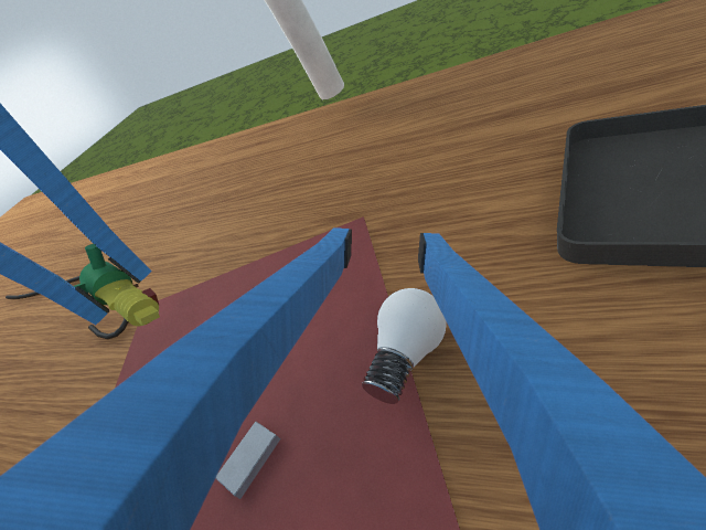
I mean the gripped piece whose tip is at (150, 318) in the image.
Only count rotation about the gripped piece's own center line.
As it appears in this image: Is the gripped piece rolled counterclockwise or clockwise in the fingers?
clockwise
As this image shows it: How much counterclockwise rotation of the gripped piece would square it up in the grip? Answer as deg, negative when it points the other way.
27.0
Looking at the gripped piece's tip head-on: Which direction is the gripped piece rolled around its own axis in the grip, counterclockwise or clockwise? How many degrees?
clockwise, 27.0°
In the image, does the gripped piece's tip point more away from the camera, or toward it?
toward
